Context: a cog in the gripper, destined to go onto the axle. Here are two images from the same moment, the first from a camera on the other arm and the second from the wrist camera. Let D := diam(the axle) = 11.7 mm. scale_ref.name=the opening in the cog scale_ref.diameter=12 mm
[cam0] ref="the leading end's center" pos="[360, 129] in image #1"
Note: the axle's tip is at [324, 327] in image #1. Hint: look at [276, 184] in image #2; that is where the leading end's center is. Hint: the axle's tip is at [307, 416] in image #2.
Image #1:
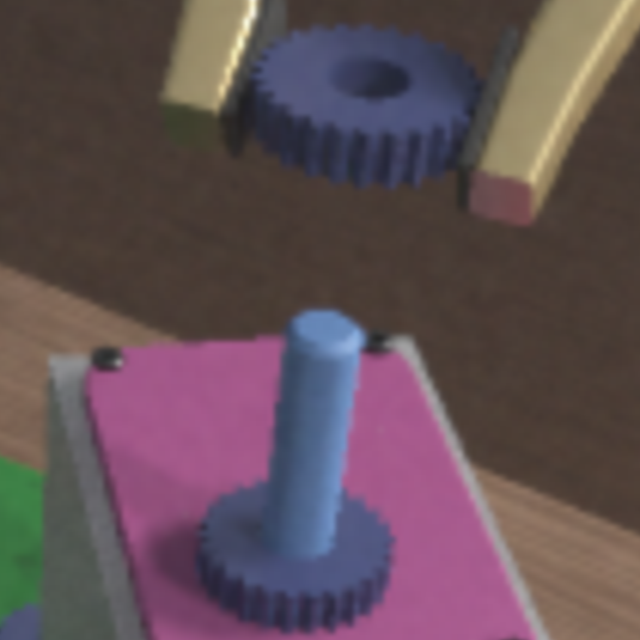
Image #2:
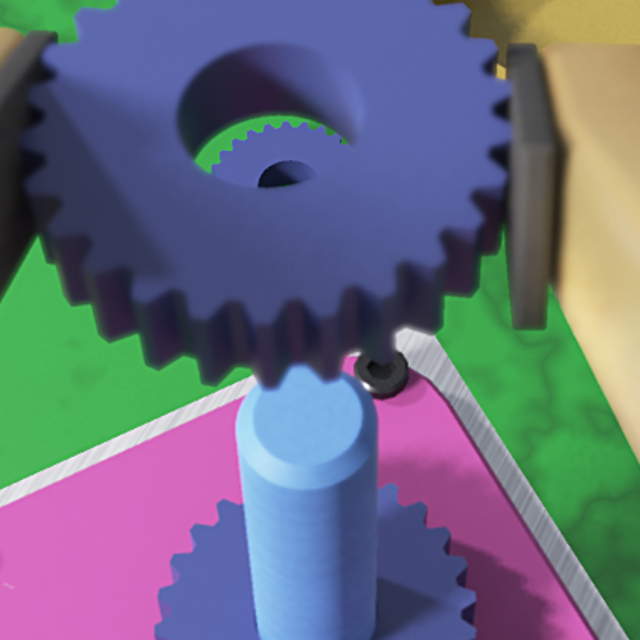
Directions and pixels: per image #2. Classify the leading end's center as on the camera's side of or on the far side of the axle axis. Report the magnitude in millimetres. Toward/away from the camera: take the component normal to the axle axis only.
camera's side, 0.1 mm

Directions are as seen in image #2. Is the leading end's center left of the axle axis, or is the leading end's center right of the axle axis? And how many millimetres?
left, 1.4 mm

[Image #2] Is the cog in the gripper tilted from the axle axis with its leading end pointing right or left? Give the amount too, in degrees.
right, 1°

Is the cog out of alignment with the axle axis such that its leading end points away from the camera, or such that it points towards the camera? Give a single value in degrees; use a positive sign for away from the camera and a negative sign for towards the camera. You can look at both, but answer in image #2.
0

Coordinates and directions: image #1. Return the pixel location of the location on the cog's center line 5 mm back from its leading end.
[365, 96]

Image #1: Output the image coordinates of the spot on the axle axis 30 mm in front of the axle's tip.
[348, 142]

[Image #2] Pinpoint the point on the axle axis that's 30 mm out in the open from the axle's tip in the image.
[297, 200]

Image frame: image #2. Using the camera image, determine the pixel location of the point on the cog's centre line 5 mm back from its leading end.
[272, 139]

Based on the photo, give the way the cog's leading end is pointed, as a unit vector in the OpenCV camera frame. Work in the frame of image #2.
[-0.04, 0.64, 0.77]

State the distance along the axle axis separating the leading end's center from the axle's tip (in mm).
32.0 mm

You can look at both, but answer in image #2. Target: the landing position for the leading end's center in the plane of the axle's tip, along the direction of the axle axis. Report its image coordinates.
[290, 418]

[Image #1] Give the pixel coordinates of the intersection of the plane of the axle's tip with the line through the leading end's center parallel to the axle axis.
[333, 328]
